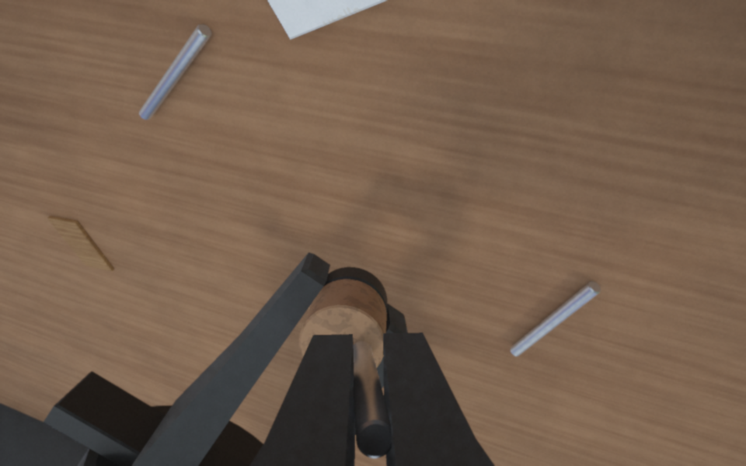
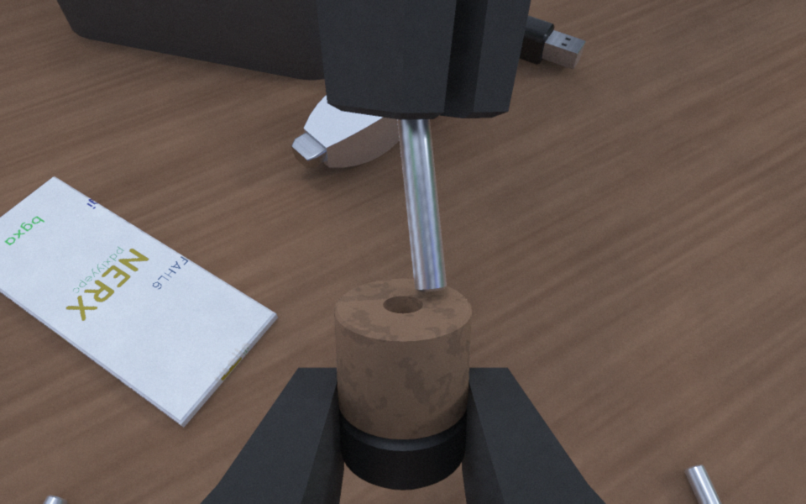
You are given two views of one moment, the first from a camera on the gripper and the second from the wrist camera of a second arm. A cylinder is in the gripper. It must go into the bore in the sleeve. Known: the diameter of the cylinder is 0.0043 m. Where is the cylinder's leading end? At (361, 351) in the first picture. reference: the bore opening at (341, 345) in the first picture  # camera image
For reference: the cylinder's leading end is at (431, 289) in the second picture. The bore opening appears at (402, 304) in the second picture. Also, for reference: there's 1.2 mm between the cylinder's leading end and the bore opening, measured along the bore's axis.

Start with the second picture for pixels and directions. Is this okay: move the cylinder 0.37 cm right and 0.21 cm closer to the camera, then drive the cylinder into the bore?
No. That move goes the wrong way. Tilt the cylinder's back end 6.5° right and 18.2° closer to the camera, pivoting on its tip. Move the cylinder 0.37 cm left and 0.21 cm closer to the camera. Then push it straight in.
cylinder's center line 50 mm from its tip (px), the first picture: (375, 438)
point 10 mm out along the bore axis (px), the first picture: (336, 371)
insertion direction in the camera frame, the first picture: [0.05, -0.29, 0.95]
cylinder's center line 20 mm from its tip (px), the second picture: (415, 139)
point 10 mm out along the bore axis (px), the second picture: (402, 231)
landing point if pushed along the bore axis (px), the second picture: (430, 298)
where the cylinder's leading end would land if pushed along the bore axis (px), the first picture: (361, 348)
